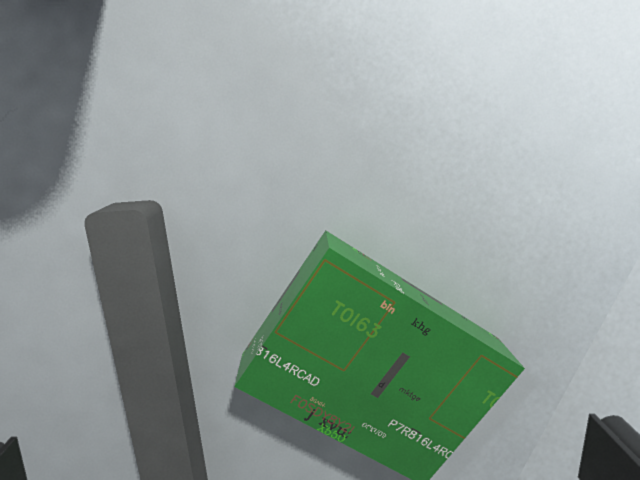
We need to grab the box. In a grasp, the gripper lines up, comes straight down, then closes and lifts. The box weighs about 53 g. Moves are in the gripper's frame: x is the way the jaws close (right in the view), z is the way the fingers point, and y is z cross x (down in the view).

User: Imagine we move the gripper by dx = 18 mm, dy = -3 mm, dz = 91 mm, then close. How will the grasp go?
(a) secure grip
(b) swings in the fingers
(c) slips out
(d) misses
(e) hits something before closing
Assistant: d

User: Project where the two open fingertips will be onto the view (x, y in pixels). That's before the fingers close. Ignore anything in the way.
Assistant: (214, 277) and (486, 269)

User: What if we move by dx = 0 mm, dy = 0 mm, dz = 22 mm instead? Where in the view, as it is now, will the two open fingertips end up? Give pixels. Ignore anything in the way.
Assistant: (81, 397) and (527, 380)

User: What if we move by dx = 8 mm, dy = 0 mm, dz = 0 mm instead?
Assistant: (68, 467) and (621, 443)

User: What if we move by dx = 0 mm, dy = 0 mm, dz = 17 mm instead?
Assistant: (72, 408) and (536, 391)
